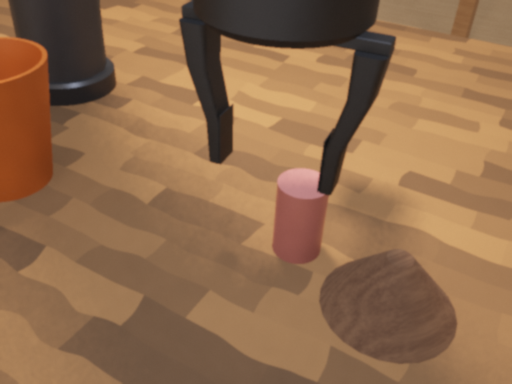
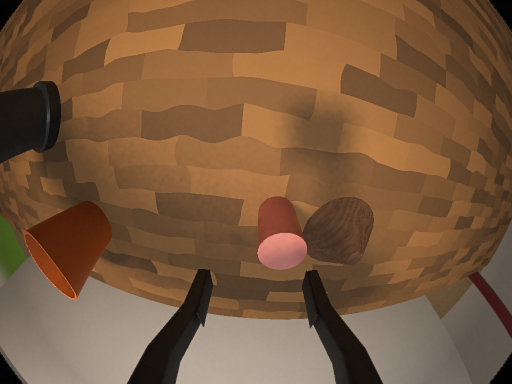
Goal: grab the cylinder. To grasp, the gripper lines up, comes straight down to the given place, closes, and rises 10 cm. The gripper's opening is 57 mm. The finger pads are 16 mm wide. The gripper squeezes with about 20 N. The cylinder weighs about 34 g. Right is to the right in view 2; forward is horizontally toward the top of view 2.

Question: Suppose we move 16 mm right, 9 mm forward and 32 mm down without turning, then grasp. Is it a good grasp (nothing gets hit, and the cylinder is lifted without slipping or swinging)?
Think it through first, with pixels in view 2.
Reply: Open fingertips: (240, 237) and (318, 236)
Their height above the table: 29 mm
Way in: clear.
The fingers overlap it by 21 mm from their tips.
Width at the pads: 30 mm
Once gripped, the pads press on it head-on.
Weight: about 34 g
Center of mass: (279, 230), 4 mm horizontally from the middle of where it's gripped
The pads can hold that.
Answer: Yes.
